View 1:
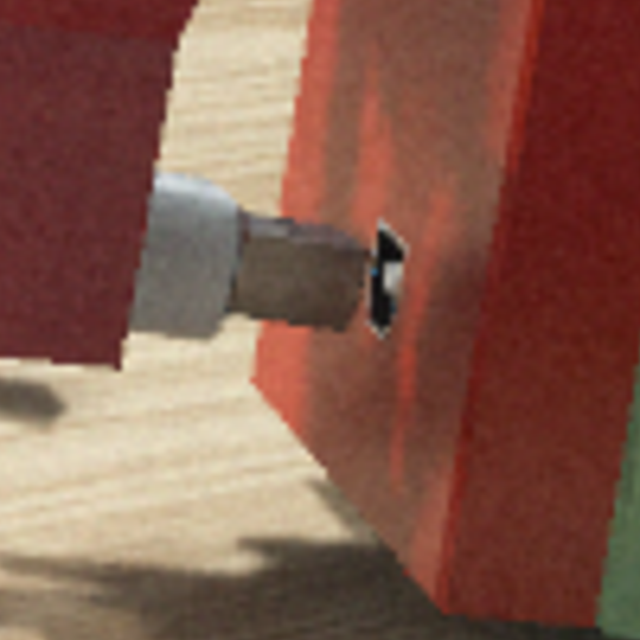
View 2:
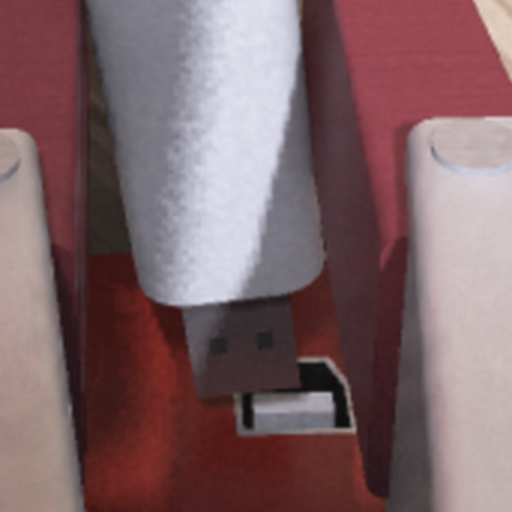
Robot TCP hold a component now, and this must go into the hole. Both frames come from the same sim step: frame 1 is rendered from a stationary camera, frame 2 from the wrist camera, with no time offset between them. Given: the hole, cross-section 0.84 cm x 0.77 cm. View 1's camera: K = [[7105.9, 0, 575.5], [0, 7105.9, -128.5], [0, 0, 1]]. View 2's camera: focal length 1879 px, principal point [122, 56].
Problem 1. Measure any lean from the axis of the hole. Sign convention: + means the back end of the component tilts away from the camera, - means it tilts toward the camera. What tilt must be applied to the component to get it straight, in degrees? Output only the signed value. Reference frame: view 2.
+5

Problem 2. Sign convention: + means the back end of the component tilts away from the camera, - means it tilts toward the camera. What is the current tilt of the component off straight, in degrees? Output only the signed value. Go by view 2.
-5

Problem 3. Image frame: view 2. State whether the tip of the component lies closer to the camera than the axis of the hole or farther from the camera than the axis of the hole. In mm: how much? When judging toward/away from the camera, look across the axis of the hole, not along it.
1 mm closer

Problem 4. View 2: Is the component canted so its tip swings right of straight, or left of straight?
Right

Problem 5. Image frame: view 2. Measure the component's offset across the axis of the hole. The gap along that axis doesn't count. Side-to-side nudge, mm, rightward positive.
4 mm

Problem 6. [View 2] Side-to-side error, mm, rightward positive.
-4 mm
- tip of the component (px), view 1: [346, 281]
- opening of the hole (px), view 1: [385, 282]
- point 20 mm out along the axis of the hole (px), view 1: [148, 258]
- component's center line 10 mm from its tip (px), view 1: [233, 264]
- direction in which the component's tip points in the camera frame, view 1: [0.90, 0.16, 0.40]
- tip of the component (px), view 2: [245, 360]
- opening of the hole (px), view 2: [293, 395]
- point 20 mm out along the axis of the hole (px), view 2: [301, 194]
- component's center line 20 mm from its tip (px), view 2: [217, 167]
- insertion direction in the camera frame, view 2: [0.02, 0.84, 0.54]
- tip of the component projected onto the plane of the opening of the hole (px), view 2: [245, 401]
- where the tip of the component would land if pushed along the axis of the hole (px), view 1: [397, 286]

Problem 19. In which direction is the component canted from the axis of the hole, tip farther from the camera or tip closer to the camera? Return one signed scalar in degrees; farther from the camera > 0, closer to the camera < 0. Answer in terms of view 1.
8

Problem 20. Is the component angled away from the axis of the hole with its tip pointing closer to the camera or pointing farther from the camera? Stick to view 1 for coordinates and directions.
farther

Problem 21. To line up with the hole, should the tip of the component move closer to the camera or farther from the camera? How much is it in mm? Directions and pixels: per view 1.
4 mm farther

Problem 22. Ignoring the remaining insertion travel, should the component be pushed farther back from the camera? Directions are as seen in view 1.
Yes.
